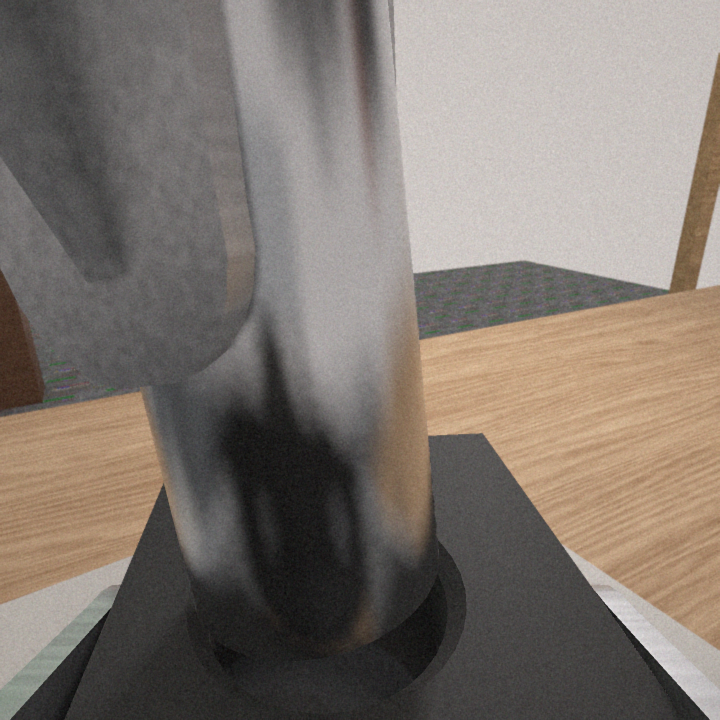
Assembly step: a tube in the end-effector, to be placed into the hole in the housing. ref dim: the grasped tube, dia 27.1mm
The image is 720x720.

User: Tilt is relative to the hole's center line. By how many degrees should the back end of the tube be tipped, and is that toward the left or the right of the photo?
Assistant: 7°, toward the right.

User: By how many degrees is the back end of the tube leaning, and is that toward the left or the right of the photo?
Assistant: 7°, toward the left.

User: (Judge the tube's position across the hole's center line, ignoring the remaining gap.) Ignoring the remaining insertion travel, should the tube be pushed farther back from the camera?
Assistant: Yes.

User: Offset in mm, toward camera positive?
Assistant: 1.8 mm

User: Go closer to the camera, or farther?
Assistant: Farther.

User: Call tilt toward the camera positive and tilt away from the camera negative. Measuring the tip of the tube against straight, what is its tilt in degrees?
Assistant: +6°

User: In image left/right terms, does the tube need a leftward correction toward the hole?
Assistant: No
